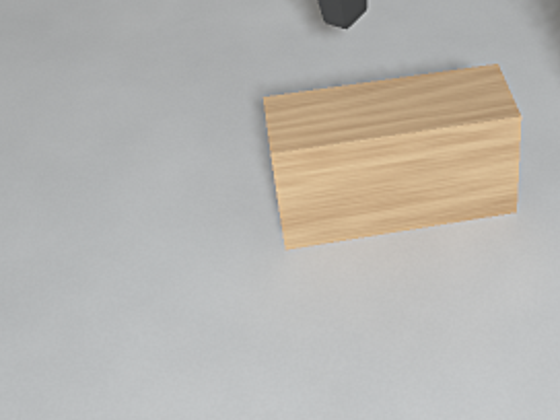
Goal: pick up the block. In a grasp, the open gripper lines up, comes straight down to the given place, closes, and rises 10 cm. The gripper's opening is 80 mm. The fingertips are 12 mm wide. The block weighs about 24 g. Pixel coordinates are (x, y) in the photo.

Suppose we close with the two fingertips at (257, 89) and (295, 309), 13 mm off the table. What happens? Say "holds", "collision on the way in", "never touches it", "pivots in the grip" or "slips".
holds
